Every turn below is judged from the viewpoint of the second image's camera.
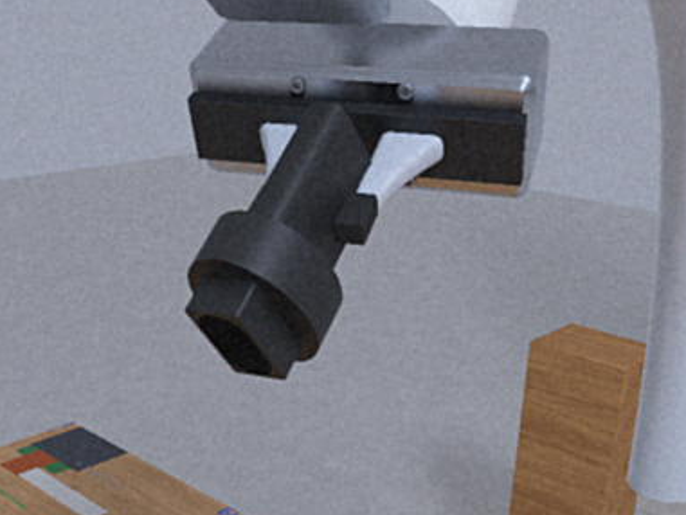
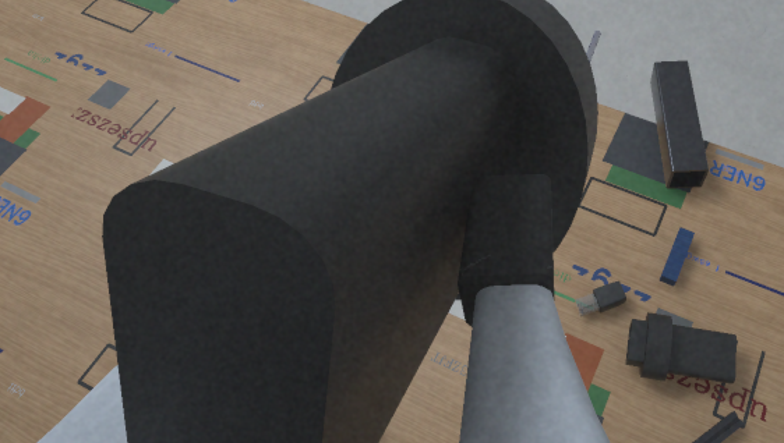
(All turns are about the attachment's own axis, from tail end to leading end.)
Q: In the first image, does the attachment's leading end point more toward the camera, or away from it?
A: toward
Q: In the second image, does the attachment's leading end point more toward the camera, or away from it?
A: away
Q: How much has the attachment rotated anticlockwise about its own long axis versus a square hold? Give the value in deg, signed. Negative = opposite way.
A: -16
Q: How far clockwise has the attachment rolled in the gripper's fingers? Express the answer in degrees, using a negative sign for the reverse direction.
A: 16
